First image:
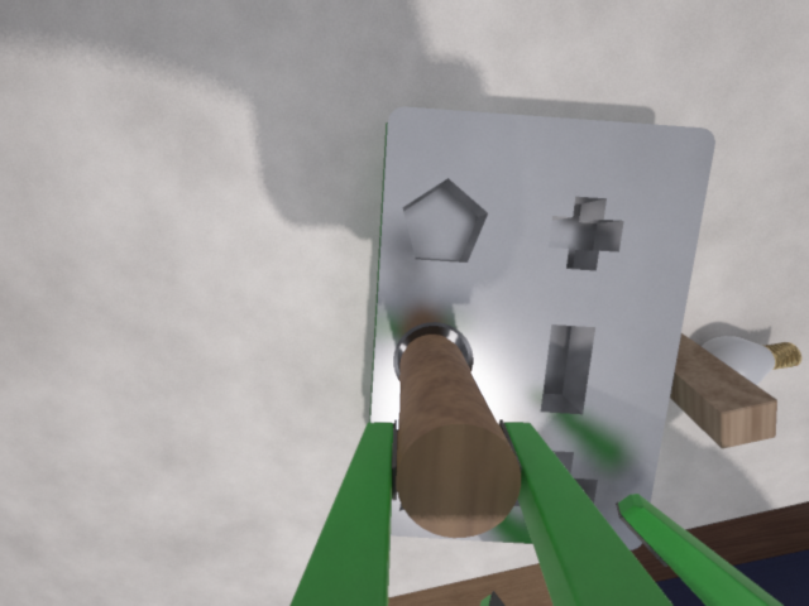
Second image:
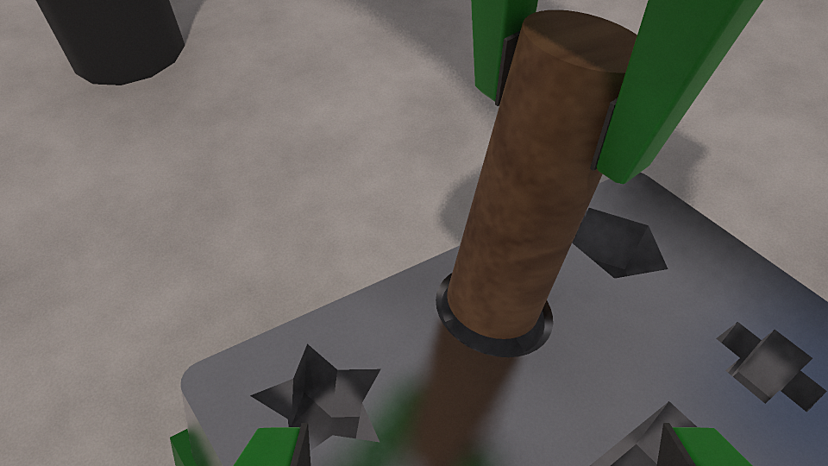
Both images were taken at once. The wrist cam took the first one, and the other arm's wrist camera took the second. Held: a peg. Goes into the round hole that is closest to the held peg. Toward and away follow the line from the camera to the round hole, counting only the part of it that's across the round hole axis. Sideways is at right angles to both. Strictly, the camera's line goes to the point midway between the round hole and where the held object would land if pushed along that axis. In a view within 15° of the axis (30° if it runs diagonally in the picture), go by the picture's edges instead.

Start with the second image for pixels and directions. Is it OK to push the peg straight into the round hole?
Yes. It's lined up and straight, so push it straight in.
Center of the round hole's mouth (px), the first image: (433, 361)
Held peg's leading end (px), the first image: (432, 365)
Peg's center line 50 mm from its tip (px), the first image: (444, 421)
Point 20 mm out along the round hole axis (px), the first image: (437, 378)
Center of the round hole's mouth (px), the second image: (494, 308)
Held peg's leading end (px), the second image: (493, 301)
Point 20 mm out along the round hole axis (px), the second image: (512, 258)
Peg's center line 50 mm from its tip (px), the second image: (545, 156)
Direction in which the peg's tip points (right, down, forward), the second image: [-0.15, 0.73, 0.67]
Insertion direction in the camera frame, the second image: [-0.15, 0.73, 0.67]
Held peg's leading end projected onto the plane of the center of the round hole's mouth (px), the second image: (490, 307)
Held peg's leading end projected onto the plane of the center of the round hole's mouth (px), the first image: (431, 363)
